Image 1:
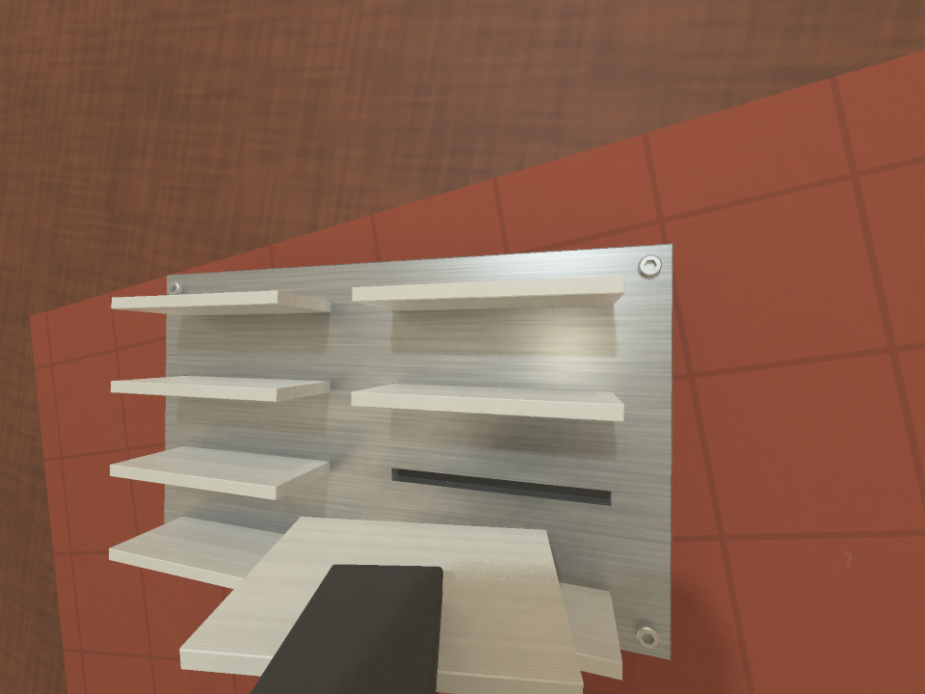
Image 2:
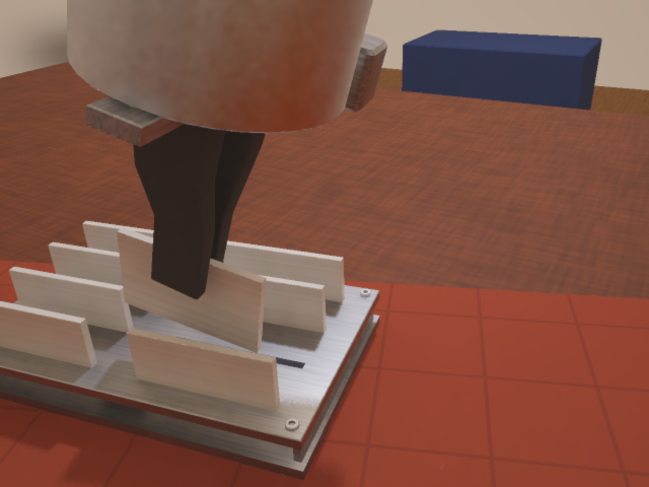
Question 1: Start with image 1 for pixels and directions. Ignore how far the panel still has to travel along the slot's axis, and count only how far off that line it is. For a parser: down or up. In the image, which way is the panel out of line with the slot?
down
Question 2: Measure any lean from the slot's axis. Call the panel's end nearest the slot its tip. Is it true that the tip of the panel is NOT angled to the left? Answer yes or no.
no
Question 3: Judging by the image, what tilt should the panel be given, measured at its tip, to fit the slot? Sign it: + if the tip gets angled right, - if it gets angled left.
11.3°
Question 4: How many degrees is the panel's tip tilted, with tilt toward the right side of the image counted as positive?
-11.3°
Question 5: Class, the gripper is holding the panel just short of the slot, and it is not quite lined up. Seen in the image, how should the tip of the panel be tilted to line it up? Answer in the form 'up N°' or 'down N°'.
down 6.2°
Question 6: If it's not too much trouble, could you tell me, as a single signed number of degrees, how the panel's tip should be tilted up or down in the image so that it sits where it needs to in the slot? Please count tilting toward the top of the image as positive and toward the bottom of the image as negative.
-6.2°
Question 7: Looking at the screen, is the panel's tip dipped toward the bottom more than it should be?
No
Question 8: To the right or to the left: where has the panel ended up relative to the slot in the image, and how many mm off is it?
To the left, 15.0 mm
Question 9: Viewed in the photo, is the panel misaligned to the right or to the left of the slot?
Left
